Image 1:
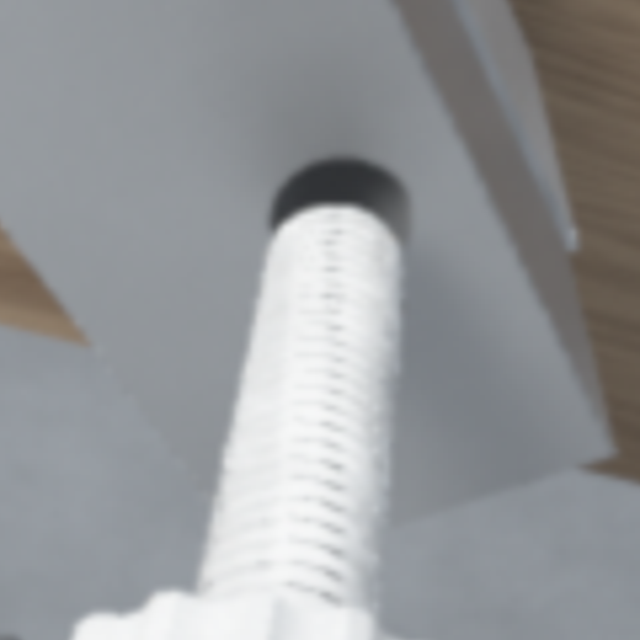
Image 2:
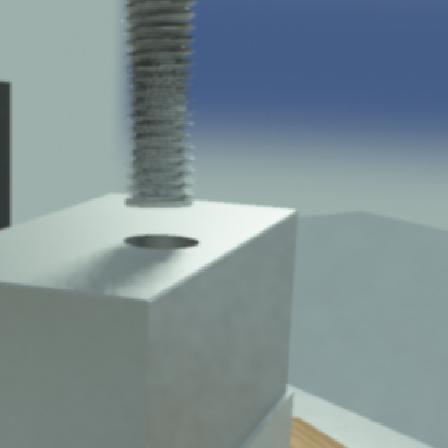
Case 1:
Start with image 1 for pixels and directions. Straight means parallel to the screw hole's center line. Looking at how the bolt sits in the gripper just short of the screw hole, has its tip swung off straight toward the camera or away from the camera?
Its tip has swung 3° away from the camera.
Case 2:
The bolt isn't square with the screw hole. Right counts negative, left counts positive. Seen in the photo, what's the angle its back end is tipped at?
5°
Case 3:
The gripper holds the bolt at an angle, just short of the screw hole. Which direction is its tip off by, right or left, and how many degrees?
Right, 5 degrees
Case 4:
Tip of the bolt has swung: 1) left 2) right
2
